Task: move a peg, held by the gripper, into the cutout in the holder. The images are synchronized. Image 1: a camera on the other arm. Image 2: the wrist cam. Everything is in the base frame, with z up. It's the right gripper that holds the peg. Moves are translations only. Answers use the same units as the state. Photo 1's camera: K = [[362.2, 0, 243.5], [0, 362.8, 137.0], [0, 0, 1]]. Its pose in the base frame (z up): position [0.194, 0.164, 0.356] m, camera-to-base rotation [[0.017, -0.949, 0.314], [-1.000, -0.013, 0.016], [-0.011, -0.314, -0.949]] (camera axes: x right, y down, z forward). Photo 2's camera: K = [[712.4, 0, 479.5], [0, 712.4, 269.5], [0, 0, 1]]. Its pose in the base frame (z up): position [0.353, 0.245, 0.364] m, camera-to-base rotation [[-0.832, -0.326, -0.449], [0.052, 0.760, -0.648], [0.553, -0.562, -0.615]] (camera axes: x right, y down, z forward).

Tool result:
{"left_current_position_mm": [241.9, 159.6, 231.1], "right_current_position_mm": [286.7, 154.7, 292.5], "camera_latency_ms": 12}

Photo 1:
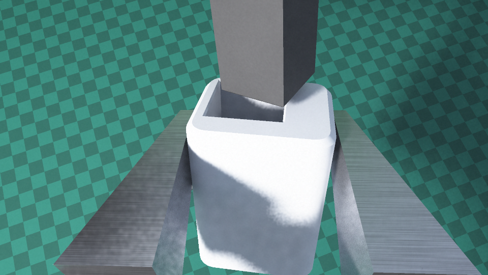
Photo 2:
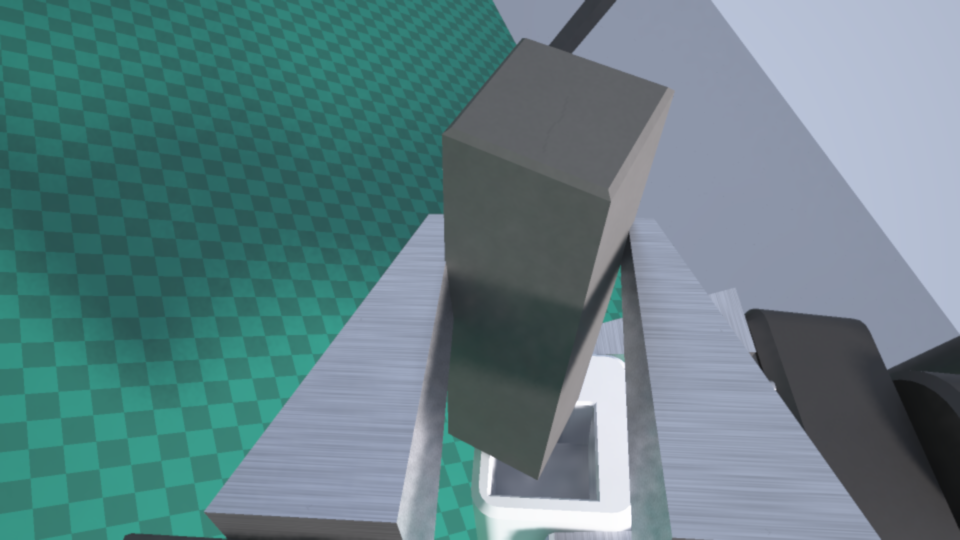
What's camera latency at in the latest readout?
12 ms
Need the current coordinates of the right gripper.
[286.7, 154.7, 292.5]
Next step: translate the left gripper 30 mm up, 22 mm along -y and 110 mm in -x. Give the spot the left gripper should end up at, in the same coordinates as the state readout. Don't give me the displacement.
[131.9, 137.6, 261.1]
